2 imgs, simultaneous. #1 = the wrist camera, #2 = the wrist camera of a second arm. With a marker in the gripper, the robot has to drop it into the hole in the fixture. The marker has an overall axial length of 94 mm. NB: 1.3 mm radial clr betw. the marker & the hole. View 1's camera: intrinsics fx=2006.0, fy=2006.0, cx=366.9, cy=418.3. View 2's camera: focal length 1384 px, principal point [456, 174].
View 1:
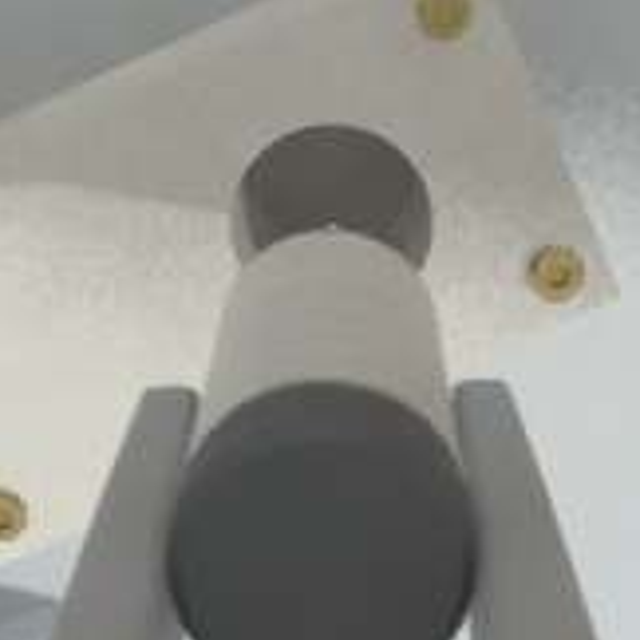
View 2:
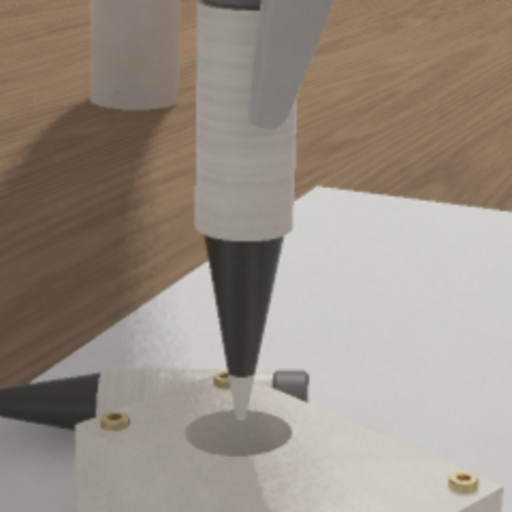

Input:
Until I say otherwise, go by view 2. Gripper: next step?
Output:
It's lined up and straight, so slide it straight in.
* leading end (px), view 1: [332, 234]
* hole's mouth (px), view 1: [331, 225]
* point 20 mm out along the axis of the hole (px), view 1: [330, 269]
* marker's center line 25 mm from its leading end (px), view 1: [330, 293]
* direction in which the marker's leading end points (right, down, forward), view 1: [-0.01, -0.30, 0.95]
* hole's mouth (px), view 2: [238, 432]
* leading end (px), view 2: [240, 418]
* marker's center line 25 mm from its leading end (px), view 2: [243, 302]
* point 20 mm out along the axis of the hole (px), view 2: [240, 340]
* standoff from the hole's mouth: 2.9 mm
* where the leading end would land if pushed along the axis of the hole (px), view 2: [240, 431]
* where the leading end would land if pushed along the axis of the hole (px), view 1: [332, 228]

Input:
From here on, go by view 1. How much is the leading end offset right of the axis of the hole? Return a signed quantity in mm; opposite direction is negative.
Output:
+0.1
